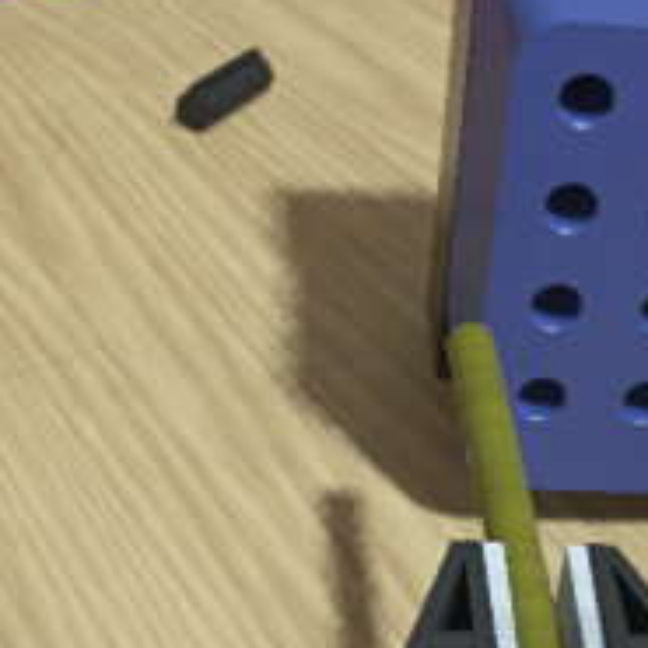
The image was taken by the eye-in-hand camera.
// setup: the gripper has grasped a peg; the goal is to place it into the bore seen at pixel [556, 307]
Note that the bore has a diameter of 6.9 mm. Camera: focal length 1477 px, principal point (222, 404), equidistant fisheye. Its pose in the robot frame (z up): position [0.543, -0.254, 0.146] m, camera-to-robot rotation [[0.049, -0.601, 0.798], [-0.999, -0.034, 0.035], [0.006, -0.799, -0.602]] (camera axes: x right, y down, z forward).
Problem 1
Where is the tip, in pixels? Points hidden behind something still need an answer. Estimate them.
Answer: (469, 341)
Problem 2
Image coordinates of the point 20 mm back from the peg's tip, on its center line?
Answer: (493, 450)
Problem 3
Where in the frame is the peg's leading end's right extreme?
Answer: (492, 336)
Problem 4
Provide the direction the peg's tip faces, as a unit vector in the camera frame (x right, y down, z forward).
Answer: [-0.01, -0.66, 0.75]
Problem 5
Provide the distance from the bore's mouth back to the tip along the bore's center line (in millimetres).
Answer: 9.3
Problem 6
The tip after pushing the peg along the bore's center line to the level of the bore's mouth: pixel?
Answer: (463, 301)
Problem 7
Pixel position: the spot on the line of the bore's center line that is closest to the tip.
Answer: (565, 347)
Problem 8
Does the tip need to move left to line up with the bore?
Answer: no
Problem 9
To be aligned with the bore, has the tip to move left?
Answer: no
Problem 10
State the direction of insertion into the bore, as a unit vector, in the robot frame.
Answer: [1.00, 0.00, 0.00]
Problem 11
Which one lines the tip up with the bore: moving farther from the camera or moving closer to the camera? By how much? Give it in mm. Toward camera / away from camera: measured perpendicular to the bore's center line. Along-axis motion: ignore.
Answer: 3.8 mm farther
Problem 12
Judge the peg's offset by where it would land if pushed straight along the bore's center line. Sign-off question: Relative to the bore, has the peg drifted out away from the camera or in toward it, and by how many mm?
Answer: In toward the camera, 3.8 mm
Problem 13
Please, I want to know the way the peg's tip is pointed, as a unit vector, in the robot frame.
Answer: [1.00, 0.06, 0.07]
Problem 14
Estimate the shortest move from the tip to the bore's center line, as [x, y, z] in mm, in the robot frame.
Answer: [0.0, -12.5, -0.3]
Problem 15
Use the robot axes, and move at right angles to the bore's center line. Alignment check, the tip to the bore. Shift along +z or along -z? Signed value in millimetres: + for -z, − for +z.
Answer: +0.3
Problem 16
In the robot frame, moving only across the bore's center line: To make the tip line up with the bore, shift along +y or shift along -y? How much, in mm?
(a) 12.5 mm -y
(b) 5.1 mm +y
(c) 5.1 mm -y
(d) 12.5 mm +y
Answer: a
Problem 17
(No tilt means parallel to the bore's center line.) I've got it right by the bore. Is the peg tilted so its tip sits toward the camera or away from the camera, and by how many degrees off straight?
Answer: Tip toward the camera, 5°
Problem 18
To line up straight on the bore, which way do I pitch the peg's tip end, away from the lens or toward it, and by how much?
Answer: Away from the lens, 5°
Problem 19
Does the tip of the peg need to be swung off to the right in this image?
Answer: Yes.
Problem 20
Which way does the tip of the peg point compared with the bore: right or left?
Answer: Left
